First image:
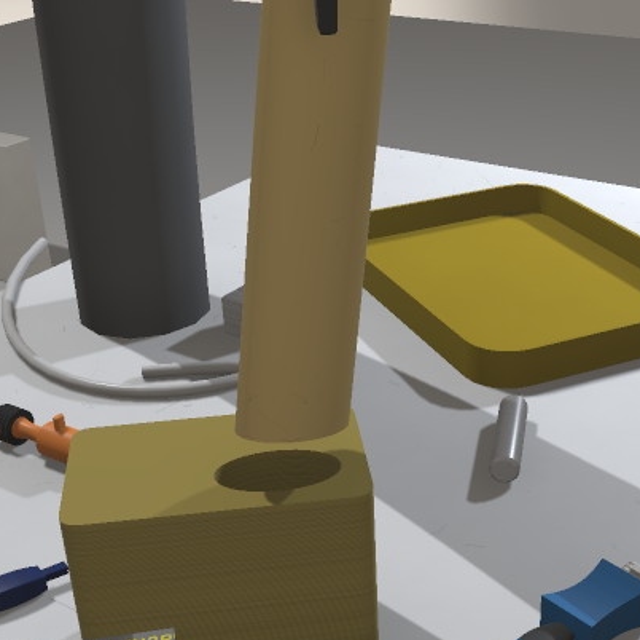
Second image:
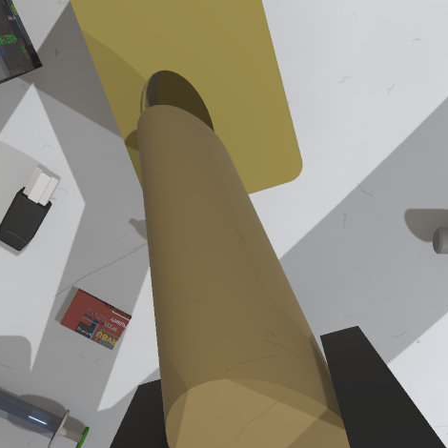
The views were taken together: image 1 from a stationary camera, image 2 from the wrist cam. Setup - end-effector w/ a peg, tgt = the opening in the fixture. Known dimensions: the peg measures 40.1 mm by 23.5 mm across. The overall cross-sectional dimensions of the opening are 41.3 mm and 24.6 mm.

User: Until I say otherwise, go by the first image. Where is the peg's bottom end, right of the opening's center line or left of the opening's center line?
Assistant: right

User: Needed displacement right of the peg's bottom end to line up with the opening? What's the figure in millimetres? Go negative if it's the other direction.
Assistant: -6

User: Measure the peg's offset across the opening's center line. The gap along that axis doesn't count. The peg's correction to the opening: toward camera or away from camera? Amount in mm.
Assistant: Toward camera, 2 mm.

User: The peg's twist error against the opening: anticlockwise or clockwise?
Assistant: The twist error is anticlockwise.

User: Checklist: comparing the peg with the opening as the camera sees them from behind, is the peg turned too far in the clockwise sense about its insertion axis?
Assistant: No

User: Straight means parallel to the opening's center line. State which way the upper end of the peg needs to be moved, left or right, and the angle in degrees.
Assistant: Left, 8 degrees

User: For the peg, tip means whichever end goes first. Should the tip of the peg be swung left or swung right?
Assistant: It should be swung right.

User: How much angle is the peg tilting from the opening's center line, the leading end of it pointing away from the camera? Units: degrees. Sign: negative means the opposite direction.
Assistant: -7

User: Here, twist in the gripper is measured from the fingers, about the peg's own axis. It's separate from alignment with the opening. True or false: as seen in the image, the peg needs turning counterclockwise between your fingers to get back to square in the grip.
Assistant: False

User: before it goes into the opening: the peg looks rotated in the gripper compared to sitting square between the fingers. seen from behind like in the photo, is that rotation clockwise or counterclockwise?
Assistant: counterclockwise
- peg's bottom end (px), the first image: [293, 426]
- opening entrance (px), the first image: [277, 470]
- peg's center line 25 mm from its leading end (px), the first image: [299, 351]
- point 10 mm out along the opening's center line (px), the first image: [275, 443]
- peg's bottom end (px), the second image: [187, 154]
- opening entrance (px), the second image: [178, 131]
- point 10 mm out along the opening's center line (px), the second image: [176, 136]
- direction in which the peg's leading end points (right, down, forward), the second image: [-0.16, -0.56, 0.81]
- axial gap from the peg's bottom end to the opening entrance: 15 mm
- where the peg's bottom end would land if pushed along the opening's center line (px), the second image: [189, 146]
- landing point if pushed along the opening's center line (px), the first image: [295, 464]
